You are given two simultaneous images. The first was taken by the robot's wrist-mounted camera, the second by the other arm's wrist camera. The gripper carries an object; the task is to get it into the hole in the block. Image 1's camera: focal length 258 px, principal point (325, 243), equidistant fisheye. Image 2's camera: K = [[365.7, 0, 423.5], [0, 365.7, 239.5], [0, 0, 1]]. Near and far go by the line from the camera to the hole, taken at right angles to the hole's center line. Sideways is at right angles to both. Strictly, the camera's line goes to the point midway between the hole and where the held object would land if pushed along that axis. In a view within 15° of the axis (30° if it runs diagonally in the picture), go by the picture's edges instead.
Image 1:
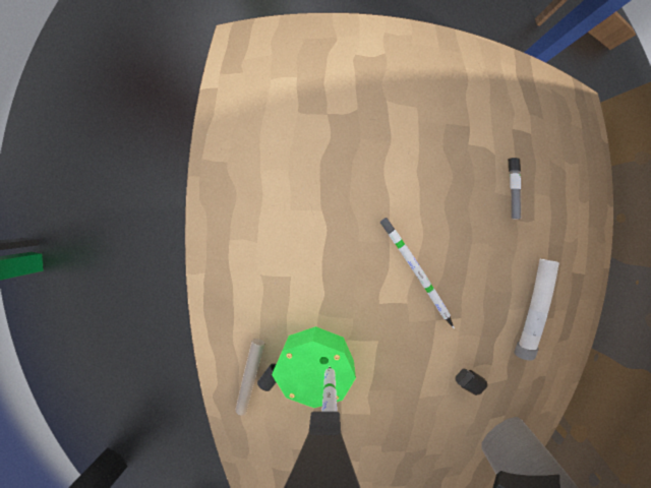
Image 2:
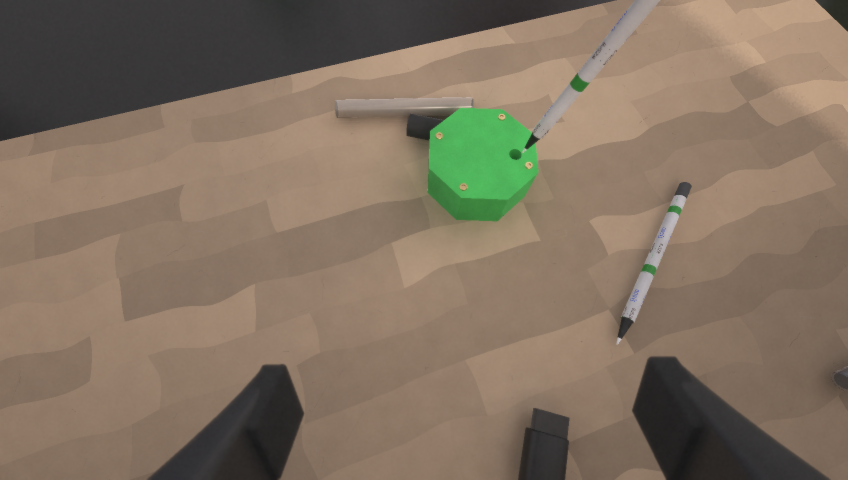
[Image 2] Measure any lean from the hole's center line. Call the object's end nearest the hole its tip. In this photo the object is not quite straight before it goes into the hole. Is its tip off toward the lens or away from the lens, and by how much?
Toward the lens, 10.5°
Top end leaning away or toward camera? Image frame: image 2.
away
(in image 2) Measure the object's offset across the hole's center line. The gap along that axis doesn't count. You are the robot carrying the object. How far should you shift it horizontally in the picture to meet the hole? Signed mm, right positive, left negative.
-4 mm
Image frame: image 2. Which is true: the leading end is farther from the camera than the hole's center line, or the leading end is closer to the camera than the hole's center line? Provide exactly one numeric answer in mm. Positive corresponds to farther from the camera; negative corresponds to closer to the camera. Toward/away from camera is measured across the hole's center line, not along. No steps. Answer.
-4
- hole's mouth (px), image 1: (324, 360)
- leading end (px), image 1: (329, 366)
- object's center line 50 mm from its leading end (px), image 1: (329, 385)
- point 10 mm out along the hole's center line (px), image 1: (323, 366)
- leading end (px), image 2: (522, 152)
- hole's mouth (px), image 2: (515, 154)
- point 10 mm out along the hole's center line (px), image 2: (519, 145)
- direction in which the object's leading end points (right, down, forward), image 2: [-0.28, 0.42, 0.86]
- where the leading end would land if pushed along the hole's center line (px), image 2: (518, 161)
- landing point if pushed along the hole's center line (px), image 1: (330, 361)
